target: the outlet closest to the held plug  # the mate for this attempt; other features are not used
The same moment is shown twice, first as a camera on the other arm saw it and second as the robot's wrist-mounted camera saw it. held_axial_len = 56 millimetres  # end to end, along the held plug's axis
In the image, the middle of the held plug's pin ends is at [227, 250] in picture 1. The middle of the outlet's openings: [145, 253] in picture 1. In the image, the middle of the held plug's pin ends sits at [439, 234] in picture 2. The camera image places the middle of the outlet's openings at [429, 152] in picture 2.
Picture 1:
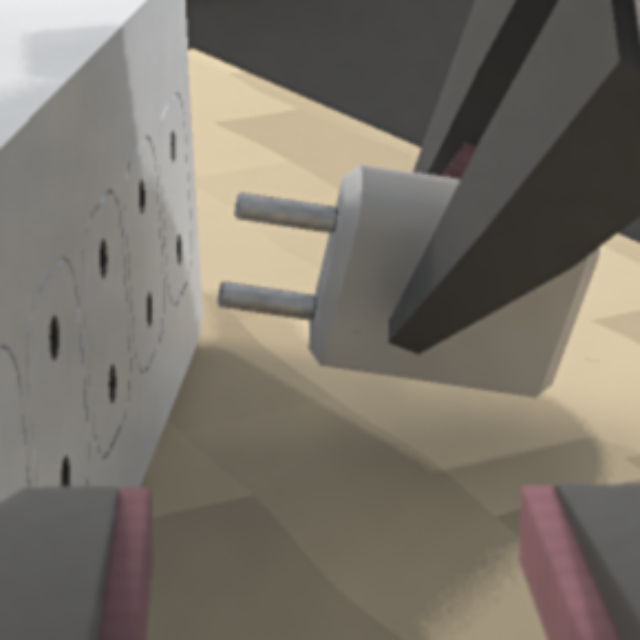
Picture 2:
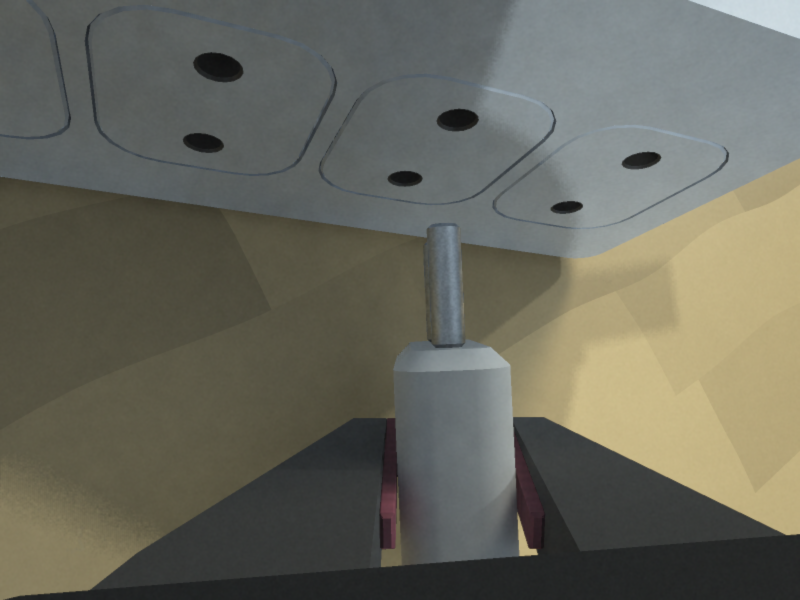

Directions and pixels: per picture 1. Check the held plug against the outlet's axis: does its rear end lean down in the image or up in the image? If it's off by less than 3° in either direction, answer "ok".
Down
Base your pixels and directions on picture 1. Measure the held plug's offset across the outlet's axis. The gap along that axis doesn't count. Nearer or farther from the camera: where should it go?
nearer
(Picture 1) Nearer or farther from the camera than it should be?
farther
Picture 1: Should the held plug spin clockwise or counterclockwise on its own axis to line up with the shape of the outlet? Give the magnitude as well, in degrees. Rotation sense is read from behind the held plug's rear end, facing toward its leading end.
23° clockwise
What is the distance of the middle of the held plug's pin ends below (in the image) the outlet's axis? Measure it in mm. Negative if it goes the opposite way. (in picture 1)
0
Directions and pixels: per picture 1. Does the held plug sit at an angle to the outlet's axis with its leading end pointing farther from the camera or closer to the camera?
Closer
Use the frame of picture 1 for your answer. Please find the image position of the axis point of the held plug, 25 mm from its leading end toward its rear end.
[381, 273]
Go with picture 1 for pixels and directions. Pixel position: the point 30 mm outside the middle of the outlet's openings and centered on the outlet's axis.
[333, 251]
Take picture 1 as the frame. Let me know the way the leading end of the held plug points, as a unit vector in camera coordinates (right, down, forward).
[-0.99, -0.15, -0.03]
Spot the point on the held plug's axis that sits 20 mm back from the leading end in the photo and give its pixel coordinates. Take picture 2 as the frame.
[445, 372]
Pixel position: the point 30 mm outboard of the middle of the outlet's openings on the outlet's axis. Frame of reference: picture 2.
[432, 348]
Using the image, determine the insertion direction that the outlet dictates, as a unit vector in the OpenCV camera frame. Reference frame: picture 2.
[0.00, -0.96, 0.27]
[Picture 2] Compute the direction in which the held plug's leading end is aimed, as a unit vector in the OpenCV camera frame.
[-0.04, -1.00, 0.03]
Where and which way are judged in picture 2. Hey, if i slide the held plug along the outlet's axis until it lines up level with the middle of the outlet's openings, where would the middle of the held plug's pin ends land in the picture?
[437, 154]
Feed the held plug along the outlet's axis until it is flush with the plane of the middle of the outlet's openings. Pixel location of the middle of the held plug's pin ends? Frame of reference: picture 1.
[147, 251]
